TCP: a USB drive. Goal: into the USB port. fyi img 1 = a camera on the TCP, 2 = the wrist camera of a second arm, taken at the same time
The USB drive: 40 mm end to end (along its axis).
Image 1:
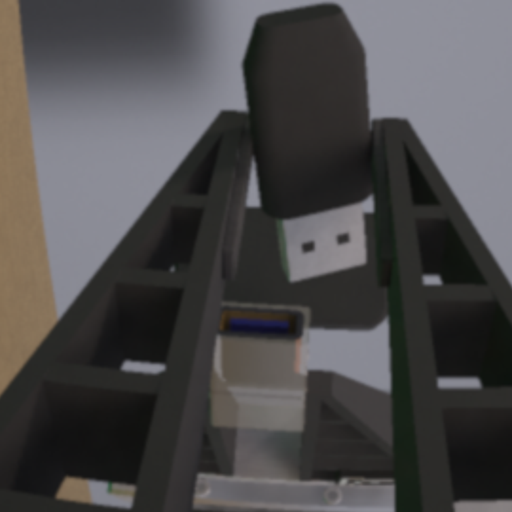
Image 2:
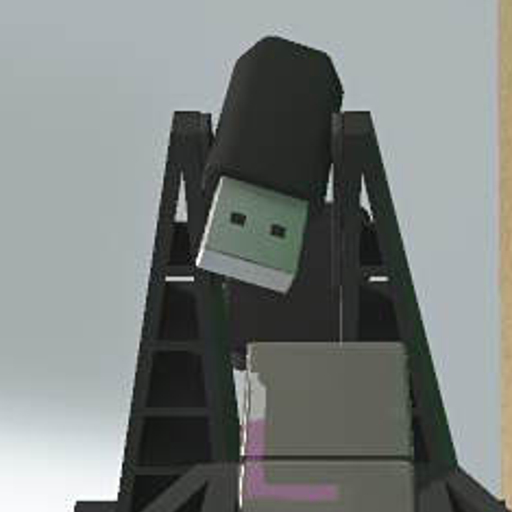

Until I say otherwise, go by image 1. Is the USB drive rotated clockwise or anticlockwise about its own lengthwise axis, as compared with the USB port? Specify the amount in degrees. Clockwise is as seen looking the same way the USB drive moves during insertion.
anticlockwise, 18.1°

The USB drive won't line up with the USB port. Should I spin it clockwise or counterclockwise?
Spin it 18.1° clockwise.

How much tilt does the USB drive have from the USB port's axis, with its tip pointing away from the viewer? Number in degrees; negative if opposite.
-3.8

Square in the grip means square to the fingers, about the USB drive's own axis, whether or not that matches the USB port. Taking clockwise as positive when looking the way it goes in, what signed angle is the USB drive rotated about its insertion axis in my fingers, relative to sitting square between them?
-17.9°

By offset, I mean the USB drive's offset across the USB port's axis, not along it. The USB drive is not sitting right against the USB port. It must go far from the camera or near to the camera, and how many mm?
Far from the camera, by 4.9 mm.

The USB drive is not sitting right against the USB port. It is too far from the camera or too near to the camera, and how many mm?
Too near to the camera, by 4.9 mm.

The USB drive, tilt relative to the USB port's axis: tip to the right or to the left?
right

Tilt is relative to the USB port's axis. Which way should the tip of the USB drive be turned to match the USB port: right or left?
Left

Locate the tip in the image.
[324, 265]

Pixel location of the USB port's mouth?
[259, 322]

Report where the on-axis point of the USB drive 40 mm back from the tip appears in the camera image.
[299, 17]

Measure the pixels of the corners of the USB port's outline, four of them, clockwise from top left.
[222, 310], [297, 314], [296, 335], [219, 330]

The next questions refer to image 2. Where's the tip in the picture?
[245, 271]

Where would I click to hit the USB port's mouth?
[326, 368]

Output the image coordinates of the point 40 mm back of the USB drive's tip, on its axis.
[294, 57]

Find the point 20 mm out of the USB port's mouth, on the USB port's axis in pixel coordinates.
[326, 230]

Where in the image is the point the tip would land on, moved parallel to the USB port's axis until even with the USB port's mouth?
[235, 393]

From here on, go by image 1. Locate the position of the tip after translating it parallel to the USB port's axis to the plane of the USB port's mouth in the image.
[318, 345]
